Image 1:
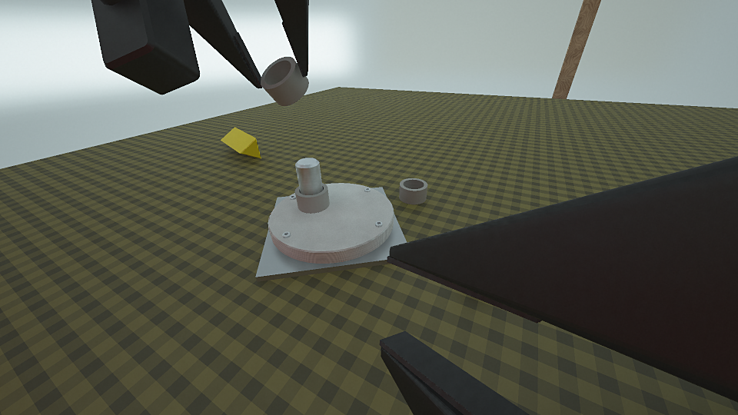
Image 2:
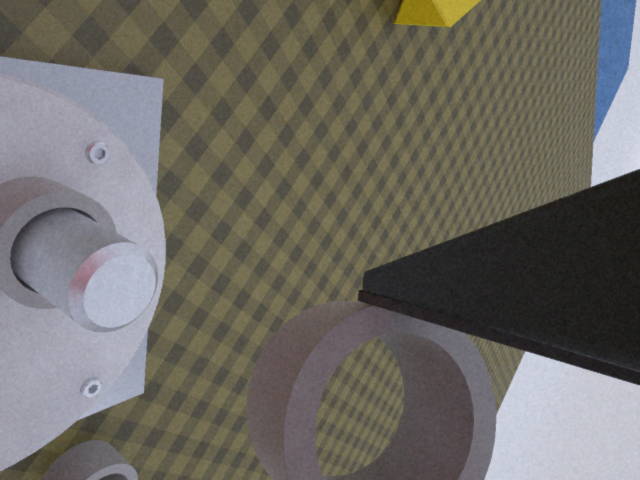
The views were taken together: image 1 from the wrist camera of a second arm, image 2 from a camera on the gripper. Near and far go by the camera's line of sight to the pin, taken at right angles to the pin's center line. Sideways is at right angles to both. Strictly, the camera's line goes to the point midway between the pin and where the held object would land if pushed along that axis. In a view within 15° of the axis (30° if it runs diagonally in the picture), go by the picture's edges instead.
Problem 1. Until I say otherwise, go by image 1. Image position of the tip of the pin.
(306, 161)
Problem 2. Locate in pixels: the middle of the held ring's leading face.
(292, 90)
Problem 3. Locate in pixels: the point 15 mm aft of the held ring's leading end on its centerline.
(278, 74)
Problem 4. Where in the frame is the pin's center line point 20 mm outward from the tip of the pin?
(303, 137)
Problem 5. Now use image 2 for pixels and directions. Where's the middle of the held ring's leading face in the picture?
(341, 399)
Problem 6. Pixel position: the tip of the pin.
(121, 291)
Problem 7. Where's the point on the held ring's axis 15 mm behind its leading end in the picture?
(393, 422)
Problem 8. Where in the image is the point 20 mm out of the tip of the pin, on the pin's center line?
(181, 330)
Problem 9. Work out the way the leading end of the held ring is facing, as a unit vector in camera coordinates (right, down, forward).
[-0.38, 0.10, 0.92]
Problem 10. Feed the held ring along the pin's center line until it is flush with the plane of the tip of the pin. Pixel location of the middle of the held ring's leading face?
(136, 276)
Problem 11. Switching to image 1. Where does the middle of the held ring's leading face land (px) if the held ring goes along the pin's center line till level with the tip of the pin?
(303, 160)
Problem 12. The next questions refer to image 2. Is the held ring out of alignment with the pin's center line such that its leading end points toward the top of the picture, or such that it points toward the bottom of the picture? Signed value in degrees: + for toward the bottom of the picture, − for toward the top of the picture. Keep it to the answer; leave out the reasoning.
2
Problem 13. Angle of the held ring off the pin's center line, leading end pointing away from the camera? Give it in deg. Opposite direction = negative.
38
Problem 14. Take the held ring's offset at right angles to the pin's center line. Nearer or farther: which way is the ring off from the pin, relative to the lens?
Farther
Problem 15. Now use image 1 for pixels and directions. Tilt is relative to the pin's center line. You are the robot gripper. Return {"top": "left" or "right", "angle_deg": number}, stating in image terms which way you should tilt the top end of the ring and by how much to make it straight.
{"top": "right", "angle_deg": 27}
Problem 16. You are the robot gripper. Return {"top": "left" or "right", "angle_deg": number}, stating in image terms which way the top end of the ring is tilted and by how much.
{"top": "left", "angle_deg": 27}
